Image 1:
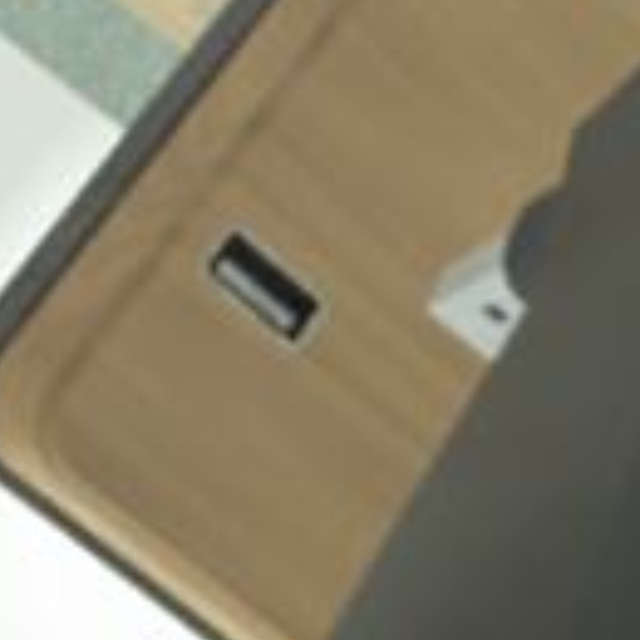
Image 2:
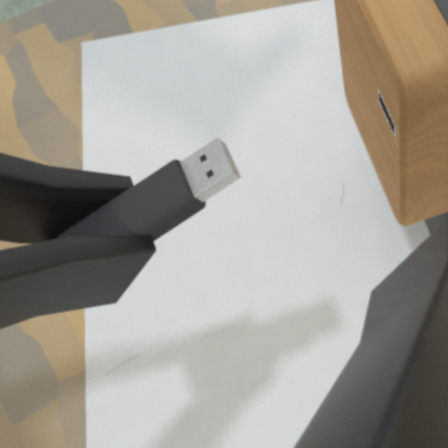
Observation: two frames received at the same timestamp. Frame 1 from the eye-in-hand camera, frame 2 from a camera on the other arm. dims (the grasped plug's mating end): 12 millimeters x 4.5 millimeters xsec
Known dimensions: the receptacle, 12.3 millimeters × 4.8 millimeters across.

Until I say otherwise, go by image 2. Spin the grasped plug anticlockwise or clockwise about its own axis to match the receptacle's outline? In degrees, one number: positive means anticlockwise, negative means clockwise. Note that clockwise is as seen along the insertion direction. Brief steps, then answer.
Across its tip, its midline runs from [221, 140] to [237, 174]
Matched to the receptacle, that would run from [221, 140] to [237, 174]
So it's rolled about 0°
Final answer: 0

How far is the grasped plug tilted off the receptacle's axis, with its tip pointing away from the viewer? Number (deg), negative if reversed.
-13

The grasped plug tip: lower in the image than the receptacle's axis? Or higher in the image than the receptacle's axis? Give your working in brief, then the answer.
Tip at [229, 157], receptacle at [386, 113]
Gap along the axis ≈ 43.1 mm
Pushed straight in, it lands at [384, 108]
Its miss has a component of 4.8 px toward the top of the picture
Scale that way ≈ 3.67 px/mm
Offset = 4.8 / 3.67 = 1.3 mm
Final answer: Higher

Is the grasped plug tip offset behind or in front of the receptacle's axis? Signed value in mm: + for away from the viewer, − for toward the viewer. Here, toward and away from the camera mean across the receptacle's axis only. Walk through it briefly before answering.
Image 2: tip at [229, 157], receptacle at [386, 113]
Image 1: tip at [490, 330], receptacle at [264, 287]
Let g be the gap along the axis, d the offset away from image 2's camera, and s the offset downward in image 2
s ≈ -1.3 mm
In image 2 it looks 42.4 mm out along the axis: 0.98 g + 0.18 d = 42.4
In image 1 it looks 18.5 mm out along the axis: 0.41 g + 0.81 d - 0.43 s = 18.5
Solving: g = 43.2 mm, d = 0.3 mm
Final answer: 0.3

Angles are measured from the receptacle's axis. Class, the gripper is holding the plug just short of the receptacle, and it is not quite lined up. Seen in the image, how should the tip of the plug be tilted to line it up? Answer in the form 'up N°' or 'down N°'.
down 16°
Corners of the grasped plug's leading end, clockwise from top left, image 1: [445, 264], [554, 350], [534, 397], [423, 309]
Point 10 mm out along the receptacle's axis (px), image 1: [307, 293]
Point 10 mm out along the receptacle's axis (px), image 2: [351, 124]
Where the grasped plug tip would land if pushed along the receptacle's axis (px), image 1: [272, 298]

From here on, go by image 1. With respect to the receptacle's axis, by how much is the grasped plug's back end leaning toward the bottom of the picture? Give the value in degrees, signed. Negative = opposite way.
-20

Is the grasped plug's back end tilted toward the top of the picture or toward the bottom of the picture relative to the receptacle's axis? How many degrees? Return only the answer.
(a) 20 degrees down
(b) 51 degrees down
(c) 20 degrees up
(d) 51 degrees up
c
